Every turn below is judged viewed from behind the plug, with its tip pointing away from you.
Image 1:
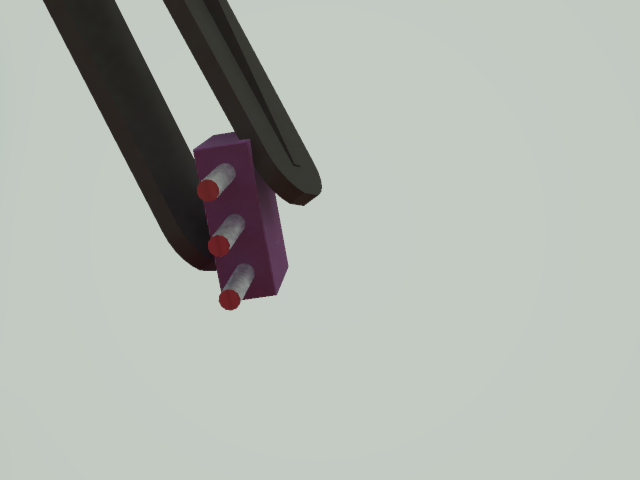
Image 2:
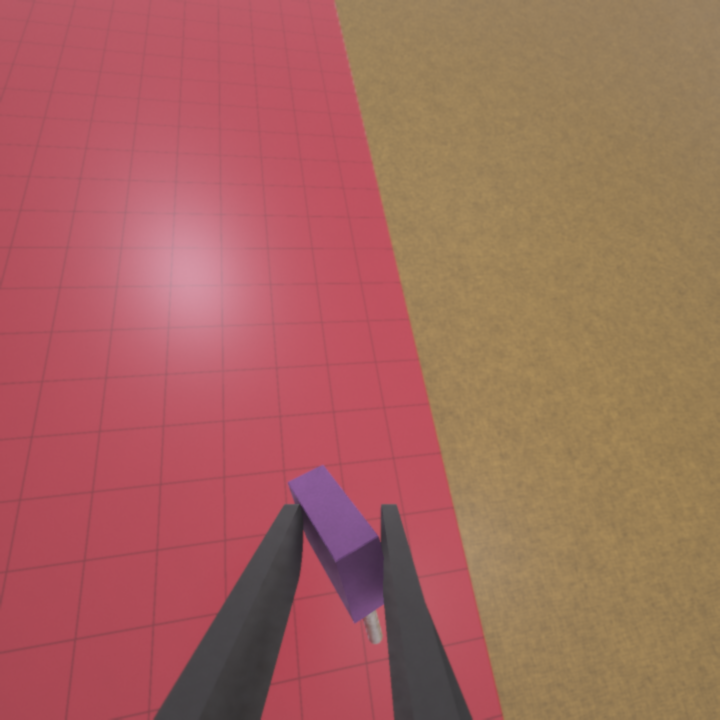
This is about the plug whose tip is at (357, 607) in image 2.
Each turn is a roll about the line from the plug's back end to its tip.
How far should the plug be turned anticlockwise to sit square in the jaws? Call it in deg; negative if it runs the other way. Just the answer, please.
-29

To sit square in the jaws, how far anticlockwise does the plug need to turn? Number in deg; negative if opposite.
-29
